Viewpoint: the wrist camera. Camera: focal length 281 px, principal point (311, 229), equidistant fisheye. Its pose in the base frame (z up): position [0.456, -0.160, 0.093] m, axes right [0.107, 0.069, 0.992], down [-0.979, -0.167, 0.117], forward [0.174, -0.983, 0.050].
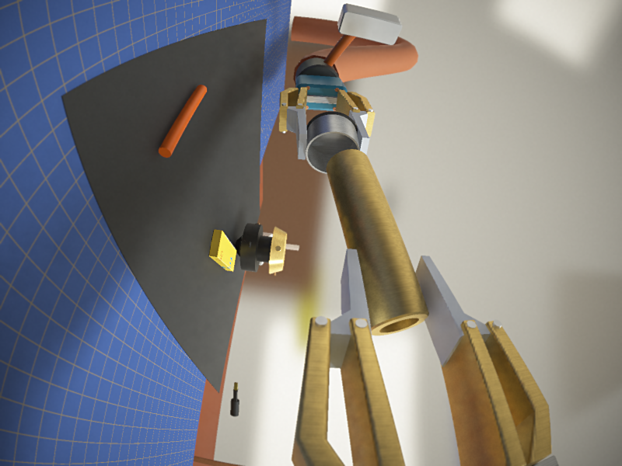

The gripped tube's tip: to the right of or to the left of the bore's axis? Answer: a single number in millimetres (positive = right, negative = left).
11
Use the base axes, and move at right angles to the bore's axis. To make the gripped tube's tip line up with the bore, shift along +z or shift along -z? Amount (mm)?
12 mm -z
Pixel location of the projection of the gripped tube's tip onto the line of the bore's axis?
(333, 162)
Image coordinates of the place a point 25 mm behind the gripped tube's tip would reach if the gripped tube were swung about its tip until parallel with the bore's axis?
(350, 189)
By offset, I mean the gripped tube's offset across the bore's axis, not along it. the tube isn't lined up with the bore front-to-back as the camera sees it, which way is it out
back, away from the camera
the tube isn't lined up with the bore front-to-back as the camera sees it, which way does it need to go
forward, toward the camera
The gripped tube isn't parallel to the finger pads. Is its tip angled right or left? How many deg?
13° left
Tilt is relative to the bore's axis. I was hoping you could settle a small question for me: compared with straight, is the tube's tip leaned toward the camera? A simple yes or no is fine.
Yes
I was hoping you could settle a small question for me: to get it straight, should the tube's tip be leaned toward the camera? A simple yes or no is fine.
No
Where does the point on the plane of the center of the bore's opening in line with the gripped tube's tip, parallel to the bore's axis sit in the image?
(347, 158)
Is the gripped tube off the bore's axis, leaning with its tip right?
No
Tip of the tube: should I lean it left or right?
Right.
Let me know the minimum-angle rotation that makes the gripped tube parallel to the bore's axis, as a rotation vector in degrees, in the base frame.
[-4, -8, 0]
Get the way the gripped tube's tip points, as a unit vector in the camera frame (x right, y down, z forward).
[-0.15, -0.80, 0.59]
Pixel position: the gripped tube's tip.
(348, 166)
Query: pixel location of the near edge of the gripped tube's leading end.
(346, 149)
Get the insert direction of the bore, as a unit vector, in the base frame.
[0.89, -0.46, -0.05]
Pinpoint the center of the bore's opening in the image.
(332, 154)
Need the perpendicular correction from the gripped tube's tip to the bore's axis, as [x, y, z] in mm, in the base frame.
[0.8, 2.9, -11.8]
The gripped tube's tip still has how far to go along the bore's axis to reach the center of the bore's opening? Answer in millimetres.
10 mm
